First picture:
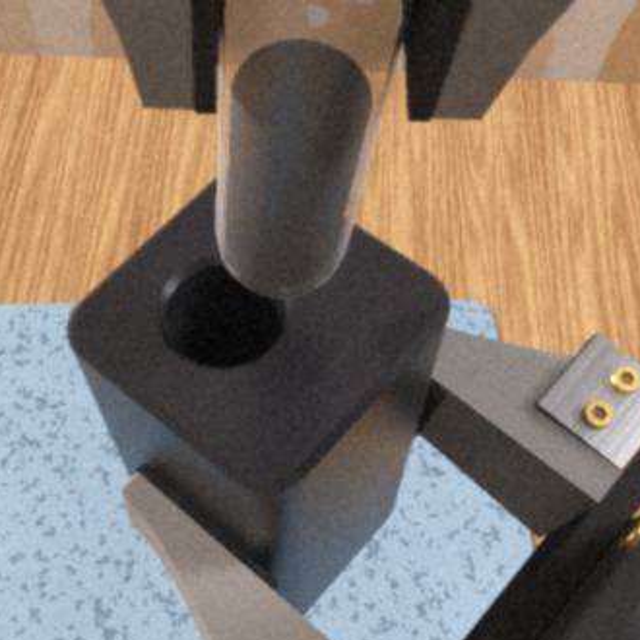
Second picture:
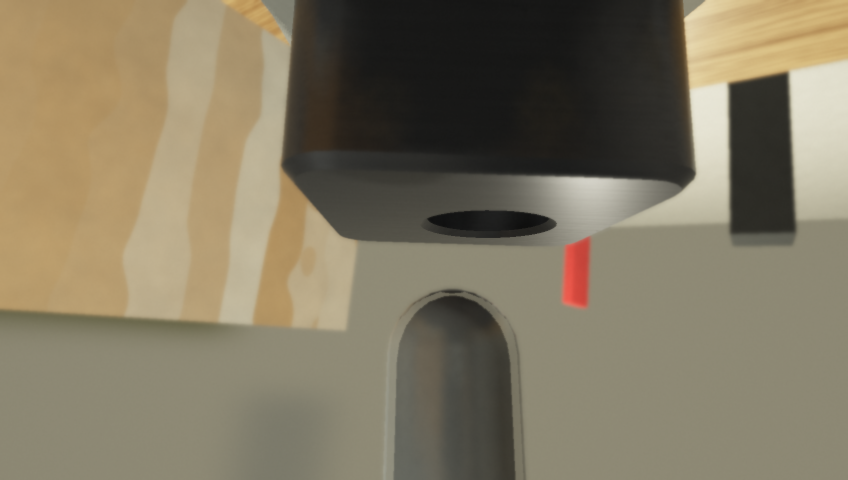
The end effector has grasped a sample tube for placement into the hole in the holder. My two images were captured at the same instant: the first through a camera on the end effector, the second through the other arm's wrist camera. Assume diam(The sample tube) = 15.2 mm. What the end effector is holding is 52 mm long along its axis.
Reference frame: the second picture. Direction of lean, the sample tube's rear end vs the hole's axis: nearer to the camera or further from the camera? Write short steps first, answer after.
If it were straight, the sample tube would be seen about 86° from end-on
It's seen about 79° from end-on
Its rear end leans 86 - 79 = 7° nearer to the camera, so its tip points further from the camera
Answer: Nearer
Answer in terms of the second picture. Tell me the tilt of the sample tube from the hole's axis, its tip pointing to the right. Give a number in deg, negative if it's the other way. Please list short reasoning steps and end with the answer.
Tip at (452, 290)
10 mm back along its center line: (453, 378)
If it were straight, that would be at (451, 377)
The difference has a component of 2.6 px to the right
At about 8.73 px/mm, that's 2.6 / 8.73 = 0.3 mm
Its rear end leans asin(0.3 / 10) = 2° that way, so its tip points to the left
Answer: -2
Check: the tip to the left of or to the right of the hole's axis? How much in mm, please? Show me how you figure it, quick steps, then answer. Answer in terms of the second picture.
Tip at (452, 290), hole at (487, 226)
Gap along the axis ≈ 9.2 mm
Pushed straight in, it lands at (453, 216)
Its miss has a component of 33.5 px to the left
Scale that way ≈ 7.78 px/mm
Offset = 33.5 / 7.78 = 4.3 mm
Answer: Left, 4.3 mm
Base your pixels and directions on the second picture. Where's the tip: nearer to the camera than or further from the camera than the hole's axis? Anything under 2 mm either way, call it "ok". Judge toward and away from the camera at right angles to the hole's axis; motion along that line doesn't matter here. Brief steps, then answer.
The second picture: tip at (452, 290), hole at (487, 226)
The first picture: tip at (277, 264), hole at (224, 310)
Let g be the gap along the axis, d the offset away from the second picture's camera, and s the offset to the right in the second picture
s ≈ -4.3 mm
In the second picture it looks 7.8 mm out along the axis: 0.98 g + 0.2 d + 0.01 s = 7.8
In the first picture it looks 7.2 mm across the axis (right is positive): -0.75 d - 0.66 s = 7.2
Solving: g = 9.2 mm, d = -5.8 mm
Answer: Nearer
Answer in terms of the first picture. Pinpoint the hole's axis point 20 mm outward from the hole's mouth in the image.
(211, 210)
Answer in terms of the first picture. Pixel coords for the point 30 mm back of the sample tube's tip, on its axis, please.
(302, 89)
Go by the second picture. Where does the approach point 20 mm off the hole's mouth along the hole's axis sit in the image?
(486, 379)
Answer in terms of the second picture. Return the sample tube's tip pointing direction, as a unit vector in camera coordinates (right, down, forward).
[0.01, -0.95, 0.30]
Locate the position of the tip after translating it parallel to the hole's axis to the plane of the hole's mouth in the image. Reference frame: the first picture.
(279, 307)
